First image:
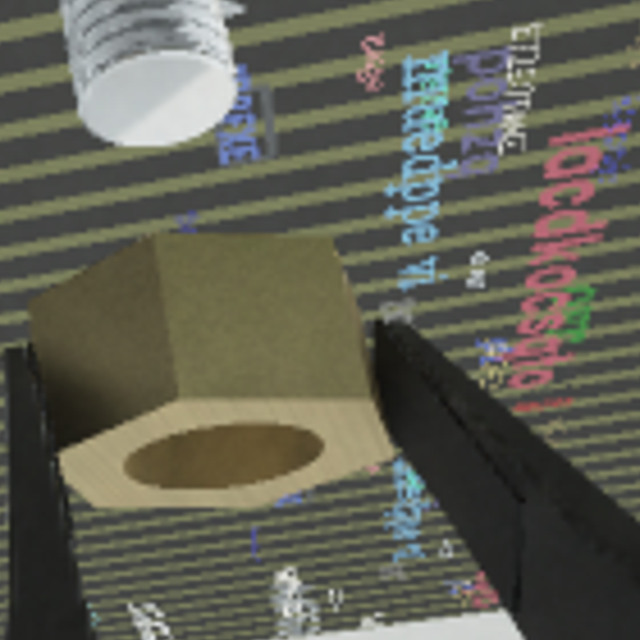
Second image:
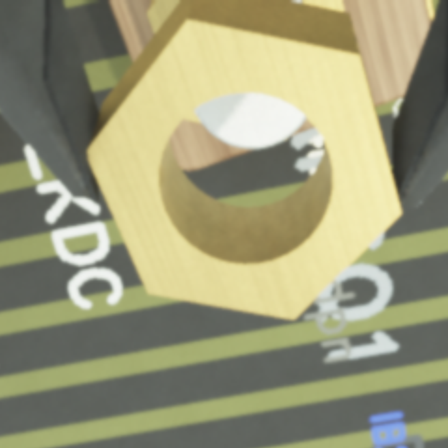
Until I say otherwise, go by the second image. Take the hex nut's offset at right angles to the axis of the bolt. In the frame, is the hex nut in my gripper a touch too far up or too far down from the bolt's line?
up
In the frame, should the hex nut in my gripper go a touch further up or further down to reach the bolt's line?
down
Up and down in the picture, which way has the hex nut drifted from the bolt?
Up
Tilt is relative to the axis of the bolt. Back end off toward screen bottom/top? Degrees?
Toward screen bottom, 4°
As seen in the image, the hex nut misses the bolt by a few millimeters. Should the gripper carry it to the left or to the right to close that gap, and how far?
To the right, 0.6 mm
